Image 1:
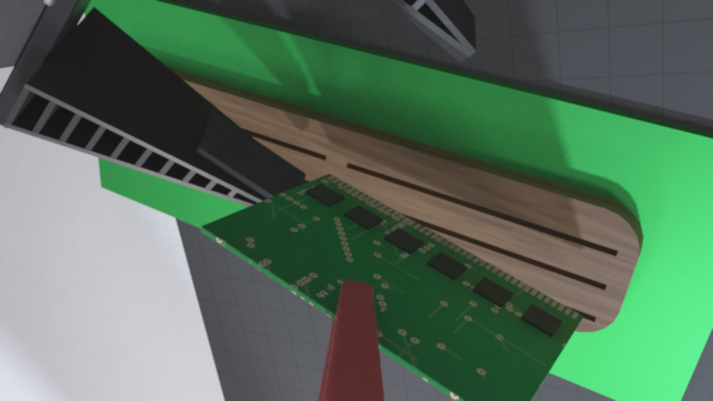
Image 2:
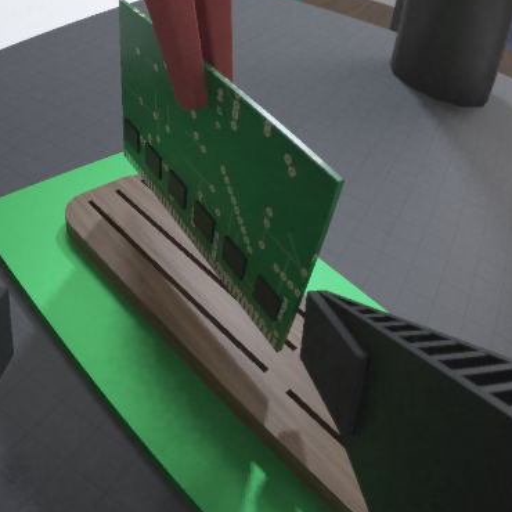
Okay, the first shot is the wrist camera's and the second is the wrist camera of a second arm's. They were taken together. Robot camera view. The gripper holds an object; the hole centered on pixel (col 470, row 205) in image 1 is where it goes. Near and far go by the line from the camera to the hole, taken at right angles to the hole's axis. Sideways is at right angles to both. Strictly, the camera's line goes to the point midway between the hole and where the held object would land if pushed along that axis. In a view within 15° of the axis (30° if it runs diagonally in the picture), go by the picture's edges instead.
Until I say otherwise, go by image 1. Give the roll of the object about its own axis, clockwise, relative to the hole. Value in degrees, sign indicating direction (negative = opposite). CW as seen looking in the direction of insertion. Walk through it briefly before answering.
Across its leading end, its midline runs from [334, 178] to [575, 314]
Matched to the hole, that would run from [330, 196] to [583, 295]
So it's rolled about 9° clockwise
=> +9

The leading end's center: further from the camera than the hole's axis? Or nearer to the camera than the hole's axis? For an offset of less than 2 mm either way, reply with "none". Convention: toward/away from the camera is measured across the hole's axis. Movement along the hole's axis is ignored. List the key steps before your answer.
Image 1: leading end at [445, 240], hole at [470, 205]
Image 2: leading end at [191, 238], hole at [165, 274]
Let g be the gap along the axis, d the offset away from image 1's camera, and s the offset to the right in image 1
s ≈ 1.7 mm
In image 1 it looks 12.5 mm out along the axis: 0.51 g + 0.86 d - 0.01 s = 12.5
In image 2 it looks 11.0 mm out along the axis: 0.7 g + 0.17 d + 0.7 s = 11.0
Solving: g = 12.2 mm, d = 7.3 mm
=> Further

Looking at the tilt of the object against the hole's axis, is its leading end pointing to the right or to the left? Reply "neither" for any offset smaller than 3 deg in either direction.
Right

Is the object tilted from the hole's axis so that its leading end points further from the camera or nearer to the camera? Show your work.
Leading end at [445, 240]
30 mm back along its center line: [395, 277]
If it were straight, that would be at [400, 289]
The difference has a component of 5.0 px nearer to the camera
At about 3.0 px/mm, that's 5.0 / 3.0 = 1.7 mm
Its tail end leans asin(1.7 / 30) = 3° that way, so its leading end points further from the camera
=> Further

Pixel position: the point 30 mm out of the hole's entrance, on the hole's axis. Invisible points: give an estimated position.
[430, 247]

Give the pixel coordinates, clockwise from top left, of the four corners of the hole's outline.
[351, 163], [611, 248], [609, 254], [350, 169]

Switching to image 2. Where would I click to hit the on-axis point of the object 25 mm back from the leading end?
[197, 172]

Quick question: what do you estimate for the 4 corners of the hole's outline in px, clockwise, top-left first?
[89, 204], [94, 202], [264, 365], [259, 368]

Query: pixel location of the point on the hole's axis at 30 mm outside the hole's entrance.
[172, 194]

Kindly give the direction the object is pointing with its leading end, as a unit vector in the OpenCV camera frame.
[0.00, 0.69, 0.72]

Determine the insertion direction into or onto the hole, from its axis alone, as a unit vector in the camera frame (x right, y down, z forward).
[-0.04, 0.76, 0.64]

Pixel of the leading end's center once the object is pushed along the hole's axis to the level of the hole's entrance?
[187, 268]

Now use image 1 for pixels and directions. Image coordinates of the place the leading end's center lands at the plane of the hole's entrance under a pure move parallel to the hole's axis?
[460, 224]

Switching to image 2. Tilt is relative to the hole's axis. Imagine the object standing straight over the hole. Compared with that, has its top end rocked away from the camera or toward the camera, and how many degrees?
Toward the camera, 6 degrees.

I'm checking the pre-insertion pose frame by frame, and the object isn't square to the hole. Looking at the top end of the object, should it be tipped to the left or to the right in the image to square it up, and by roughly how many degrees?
To the right, about 2°
